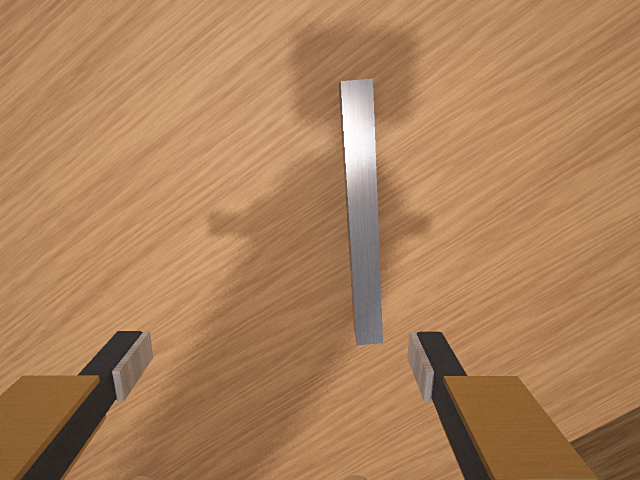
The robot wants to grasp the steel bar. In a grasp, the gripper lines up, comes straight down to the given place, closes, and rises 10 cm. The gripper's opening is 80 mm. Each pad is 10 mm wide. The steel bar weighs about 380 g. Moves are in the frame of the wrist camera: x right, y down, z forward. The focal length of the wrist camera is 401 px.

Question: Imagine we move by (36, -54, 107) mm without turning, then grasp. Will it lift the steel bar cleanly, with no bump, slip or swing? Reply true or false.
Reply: true
